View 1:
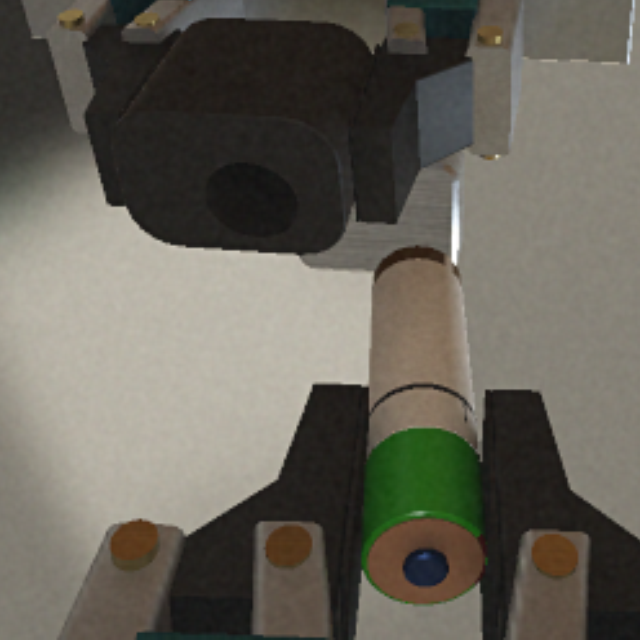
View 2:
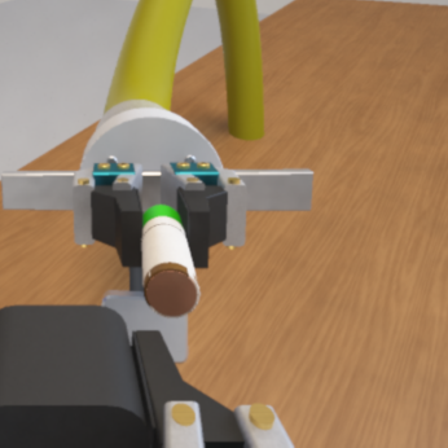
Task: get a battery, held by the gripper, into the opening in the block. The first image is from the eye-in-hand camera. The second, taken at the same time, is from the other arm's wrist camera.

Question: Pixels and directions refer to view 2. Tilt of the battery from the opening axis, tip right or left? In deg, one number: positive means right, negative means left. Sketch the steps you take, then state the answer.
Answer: Tip at [171, 293]
50 mm back along its center line: [161, 223]
If it were straight, that would be at [139, 202]
The difference has a component of 18.4 px right
At about 2.78 px/mm, that's 18.4 / 2.78 = 6.6 mm
Its back end leans asin(6.6 / 50) = 8° that way, so its tip points left
Answer: -8
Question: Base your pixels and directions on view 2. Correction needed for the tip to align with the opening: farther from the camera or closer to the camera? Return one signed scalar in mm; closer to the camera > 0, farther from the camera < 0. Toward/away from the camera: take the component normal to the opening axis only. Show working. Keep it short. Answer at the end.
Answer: Tip at [171, 293], opening at [68, 339]
Gap along the axis ≈ 2.7 mm
Pushed straight in, it lands at [174, 300]
Its miss has a component of 21.9 px closer to the camera
Scale that way ≈ 3.09 px/mm
Offset = 21.9 / 3.09 = 7.1 mm
Answer: -7.1
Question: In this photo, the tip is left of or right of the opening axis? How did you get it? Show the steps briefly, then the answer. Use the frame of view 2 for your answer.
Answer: Tip at [171, 293], opening at [68, 339]
Gap along the axis ≈ 2.7 mm
Pushed straight in, it lands at [174, 300]
Its miss has a component of 110.8 px right
Scale that way ≈ 3.87 px/mm
Offset = 110.8 / 3.87 = 28.6 mm
Answer: right
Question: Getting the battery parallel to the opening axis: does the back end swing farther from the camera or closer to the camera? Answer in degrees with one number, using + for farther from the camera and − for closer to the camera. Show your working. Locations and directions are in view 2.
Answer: Tip at [171, 293]
50 mm back along its center line: [161, 223]
If it were straight, that would be at [139, 202]
The difference has a component of 22.0 px farther from the camera
At about 2.41 px/mm, that's 22.0 / 2.41 = 9.1 mm
Its back end leans asin(9.1 / 50) = 10° that way, so its tip points closer to the camera
Answer: -10
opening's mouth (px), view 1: [251, 200]
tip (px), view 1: [416, 281]
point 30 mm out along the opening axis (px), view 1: [184, 351]
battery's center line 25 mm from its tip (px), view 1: [420, 395]
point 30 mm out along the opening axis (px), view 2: [66, 270]
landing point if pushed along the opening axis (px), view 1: [419, 269]
